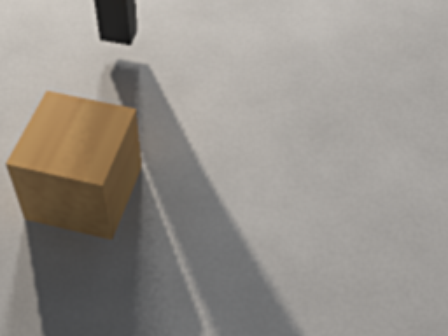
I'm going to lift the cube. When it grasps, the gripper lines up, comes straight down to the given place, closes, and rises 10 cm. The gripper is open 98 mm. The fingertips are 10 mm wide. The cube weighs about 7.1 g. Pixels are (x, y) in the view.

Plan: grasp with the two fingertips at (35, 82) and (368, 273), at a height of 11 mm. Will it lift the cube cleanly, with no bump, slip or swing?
No
